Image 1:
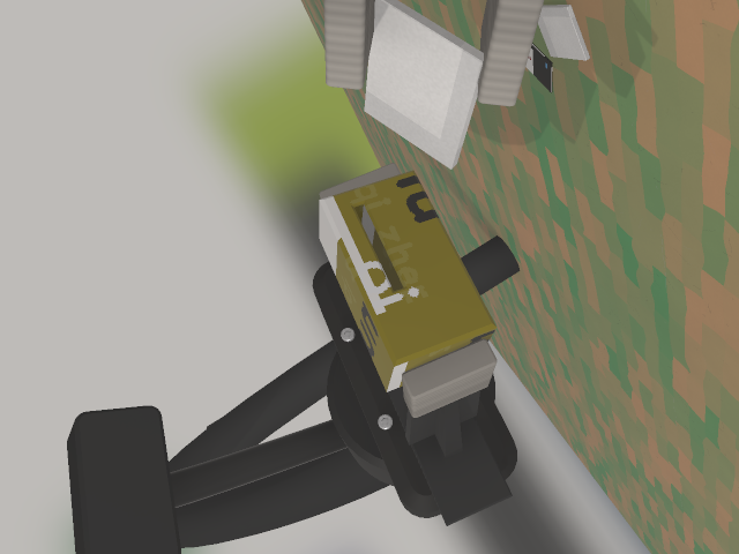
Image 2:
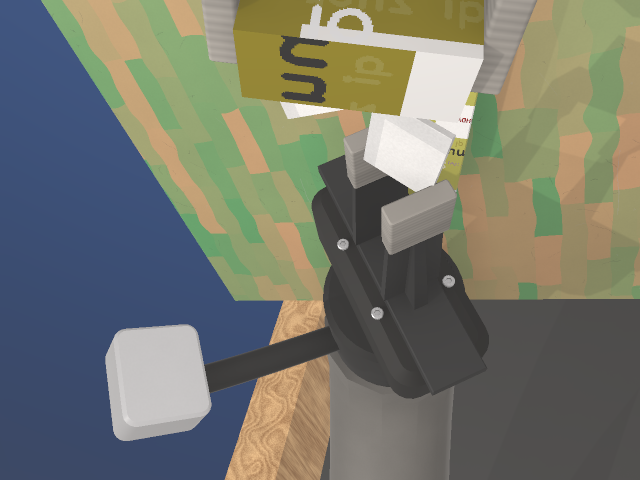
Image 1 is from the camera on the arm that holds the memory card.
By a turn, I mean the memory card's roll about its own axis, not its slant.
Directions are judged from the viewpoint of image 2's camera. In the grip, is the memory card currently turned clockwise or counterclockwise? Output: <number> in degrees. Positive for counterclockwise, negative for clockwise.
31
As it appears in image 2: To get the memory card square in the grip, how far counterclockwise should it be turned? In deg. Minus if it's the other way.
-31
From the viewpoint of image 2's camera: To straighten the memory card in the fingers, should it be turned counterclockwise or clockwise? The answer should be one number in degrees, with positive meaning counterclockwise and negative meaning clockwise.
-31
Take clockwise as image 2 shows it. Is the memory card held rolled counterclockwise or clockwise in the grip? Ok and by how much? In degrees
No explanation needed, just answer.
counterclockwise, 31°
